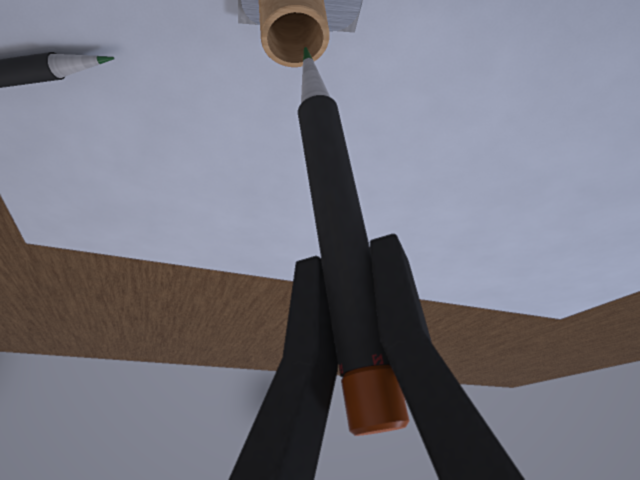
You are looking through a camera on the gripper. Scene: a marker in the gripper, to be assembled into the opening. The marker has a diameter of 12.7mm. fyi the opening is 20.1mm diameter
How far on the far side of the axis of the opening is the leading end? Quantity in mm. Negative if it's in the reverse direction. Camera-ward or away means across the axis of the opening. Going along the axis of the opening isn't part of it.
-1.1

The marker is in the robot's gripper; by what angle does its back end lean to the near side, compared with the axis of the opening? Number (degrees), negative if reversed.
0.7

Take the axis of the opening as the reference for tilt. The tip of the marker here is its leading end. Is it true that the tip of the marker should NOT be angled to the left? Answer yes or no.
yes
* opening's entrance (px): x=295, y=39
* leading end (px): x=305, y=48
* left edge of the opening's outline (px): x=267, y=42
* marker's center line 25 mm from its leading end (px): x=315, y=99
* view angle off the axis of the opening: 36.2°
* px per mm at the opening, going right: 2.8
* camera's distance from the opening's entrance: 16.3 cm
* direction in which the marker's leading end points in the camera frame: [-0.14, -0.87, 0.48]
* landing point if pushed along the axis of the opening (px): x=303, y=35
